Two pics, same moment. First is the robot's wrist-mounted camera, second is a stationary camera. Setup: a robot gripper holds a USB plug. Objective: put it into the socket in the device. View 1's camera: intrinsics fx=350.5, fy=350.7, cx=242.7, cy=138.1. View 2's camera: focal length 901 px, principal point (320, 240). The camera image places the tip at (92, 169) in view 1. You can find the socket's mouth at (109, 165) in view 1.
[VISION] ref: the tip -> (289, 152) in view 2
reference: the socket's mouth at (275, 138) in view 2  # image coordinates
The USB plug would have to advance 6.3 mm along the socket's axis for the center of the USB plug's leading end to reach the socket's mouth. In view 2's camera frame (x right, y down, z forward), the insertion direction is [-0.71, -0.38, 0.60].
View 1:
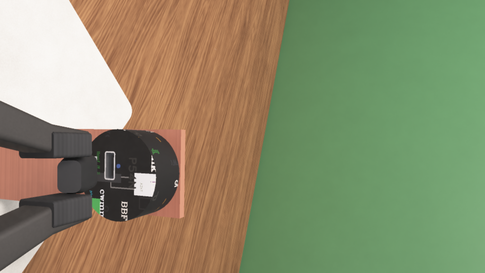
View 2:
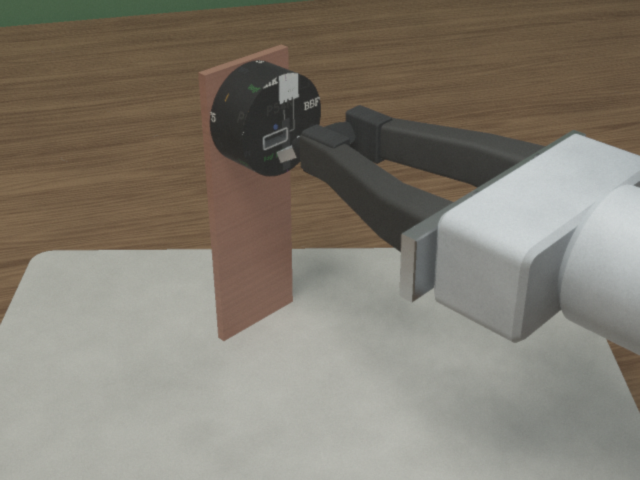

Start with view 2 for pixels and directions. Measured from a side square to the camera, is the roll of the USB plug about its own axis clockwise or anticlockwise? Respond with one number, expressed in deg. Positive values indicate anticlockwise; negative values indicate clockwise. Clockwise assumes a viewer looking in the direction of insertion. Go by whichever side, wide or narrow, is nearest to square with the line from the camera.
6
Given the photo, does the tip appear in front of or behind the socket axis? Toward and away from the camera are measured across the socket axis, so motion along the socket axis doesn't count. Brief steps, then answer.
View 2: tip at (289, 152), socket at (275, 138)
View 1: tip at (92, 169), socket at (109, 165)
Let g be the gap along the axis, d the offset away from view 2's camera, and s the offset downward in view 2
s ≈ 2.9 mm
In view 2 it looks 7.3 mm out along the axis: 0.74 g + 0.67 d = 7.3
In view 1 it looks 1.0 mm across the axis (down is positive): 0.74 d - 0.67 s = 1.0
Solving: g = 6.3 mm, d = 4.0 mm
Answer: behind
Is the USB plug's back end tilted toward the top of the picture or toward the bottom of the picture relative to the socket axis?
up
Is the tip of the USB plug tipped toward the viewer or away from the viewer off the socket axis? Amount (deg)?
20° away
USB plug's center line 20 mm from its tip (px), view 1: (80, 173)
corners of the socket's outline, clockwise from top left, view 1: (106, 152), (114, 152), (113, 178), (105, 178)
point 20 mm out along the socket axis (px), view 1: (76, 168)
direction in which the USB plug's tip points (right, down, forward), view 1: [-0.18, 0.01, 0.98]
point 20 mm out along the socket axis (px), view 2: (309, 154)
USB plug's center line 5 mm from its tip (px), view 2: (296, 150)
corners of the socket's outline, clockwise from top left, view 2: (264, 137), (286, 128), (286, 139), (264, 148)
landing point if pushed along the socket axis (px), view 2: (278, 147)
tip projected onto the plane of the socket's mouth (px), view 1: (102, 168)
